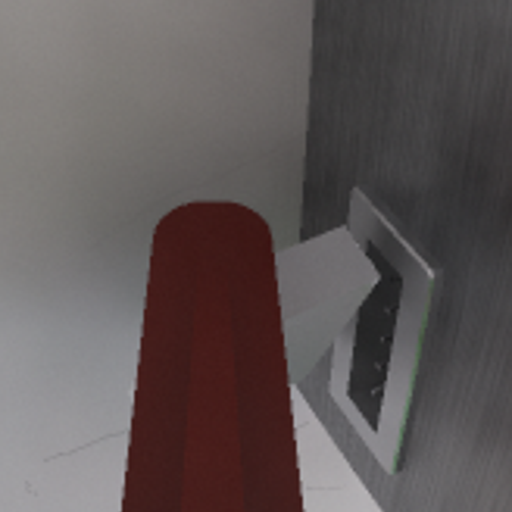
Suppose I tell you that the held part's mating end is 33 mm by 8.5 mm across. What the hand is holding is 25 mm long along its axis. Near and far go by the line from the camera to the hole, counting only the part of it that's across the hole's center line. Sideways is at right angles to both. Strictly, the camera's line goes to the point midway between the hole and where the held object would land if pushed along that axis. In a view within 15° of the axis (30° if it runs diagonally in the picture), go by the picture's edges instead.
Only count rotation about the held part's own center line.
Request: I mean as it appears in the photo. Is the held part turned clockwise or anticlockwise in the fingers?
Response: clockwise

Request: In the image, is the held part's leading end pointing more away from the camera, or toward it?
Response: away

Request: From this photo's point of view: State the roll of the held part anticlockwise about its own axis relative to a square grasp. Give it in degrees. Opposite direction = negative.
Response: -20

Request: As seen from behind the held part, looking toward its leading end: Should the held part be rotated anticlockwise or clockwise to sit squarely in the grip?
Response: anticlockwise

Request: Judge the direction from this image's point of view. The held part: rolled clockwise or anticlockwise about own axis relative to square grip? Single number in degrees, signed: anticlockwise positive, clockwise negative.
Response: -20
